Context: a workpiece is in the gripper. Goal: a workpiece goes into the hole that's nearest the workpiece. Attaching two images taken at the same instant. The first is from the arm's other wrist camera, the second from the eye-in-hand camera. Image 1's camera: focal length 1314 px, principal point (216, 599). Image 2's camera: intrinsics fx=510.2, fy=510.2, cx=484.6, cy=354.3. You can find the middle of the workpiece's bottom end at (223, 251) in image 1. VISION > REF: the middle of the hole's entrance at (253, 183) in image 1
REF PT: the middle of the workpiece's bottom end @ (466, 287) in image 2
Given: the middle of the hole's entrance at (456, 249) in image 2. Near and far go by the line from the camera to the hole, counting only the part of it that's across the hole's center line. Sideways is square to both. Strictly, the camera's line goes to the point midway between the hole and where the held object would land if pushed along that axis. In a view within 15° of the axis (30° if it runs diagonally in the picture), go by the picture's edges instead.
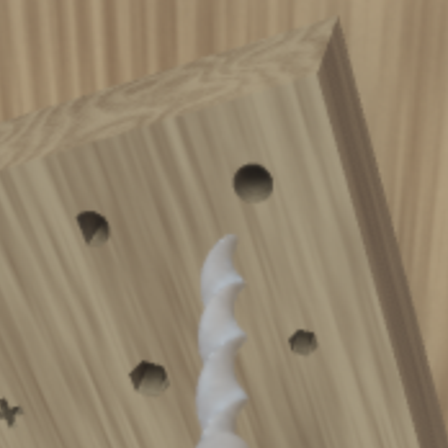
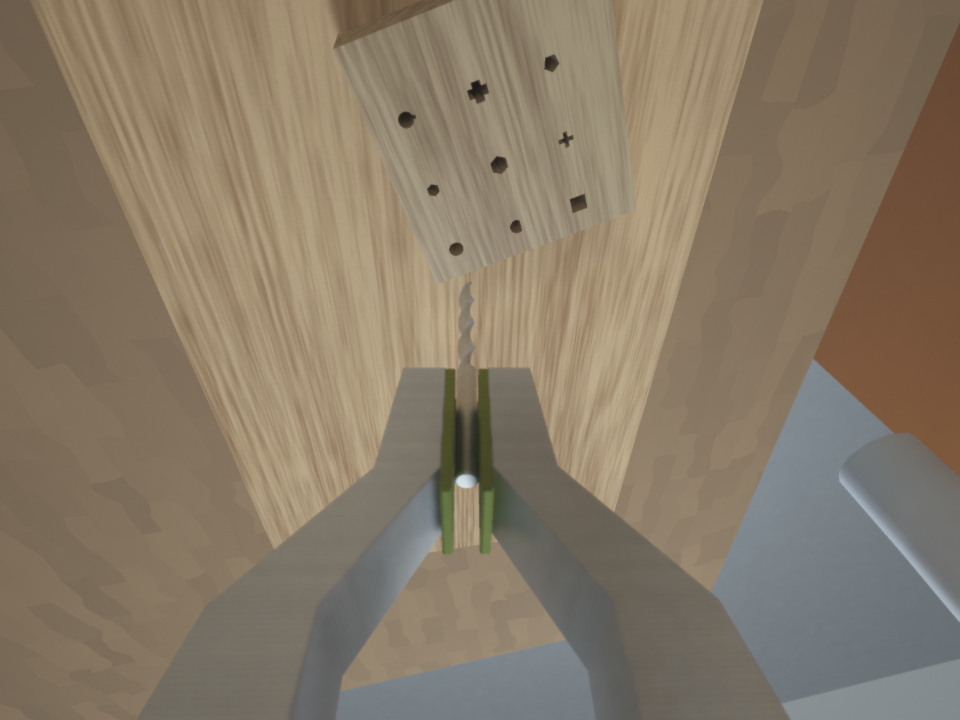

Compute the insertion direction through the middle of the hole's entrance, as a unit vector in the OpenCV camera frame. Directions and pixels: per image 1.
[0.16, -0.59, 0.79]
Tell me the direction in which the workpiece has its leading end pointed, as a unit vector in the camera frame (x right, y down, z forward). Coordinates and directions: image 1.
[0.01, -0.62, 0.78]
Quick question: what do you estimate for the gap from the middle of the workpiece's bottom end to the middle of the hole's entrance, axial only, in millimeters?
22.8 mm
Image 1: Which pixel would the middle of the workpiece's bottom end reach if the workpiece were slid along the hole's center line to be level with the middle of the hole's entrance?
(253, 177)
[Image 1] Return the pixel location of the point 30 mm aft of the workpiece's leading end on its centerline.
(222, 397)
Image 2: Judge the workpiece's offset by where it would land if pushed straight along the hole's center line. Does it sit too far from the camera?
Yes.
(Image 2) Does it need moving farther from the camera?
No.
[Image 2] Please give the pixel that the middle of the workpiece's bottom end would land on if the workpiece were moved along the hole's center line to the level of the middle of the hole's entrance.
(456, 251)
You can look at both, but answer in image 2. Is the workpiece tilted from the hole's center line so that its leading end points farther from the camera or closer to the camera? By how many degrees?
farther, 4°
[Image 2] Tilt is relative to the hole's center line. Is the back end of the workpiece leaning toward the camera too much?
Yes
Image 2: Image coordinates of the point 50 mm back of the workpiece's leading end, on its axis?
(466, 402)
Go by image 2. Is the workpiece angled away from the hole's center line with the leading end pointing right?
yes
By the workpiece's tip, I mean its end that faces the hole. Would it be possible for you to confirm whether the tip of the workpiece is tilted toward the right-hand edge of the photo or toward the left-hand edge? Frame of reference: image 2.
It is tilted toward the right-hand edge.
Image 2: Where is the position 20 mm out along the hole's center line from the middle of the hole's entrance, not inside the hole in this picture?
(465, 280)
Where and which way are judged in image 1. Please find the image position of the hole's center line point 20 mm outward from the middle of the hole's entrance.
(227, 247)
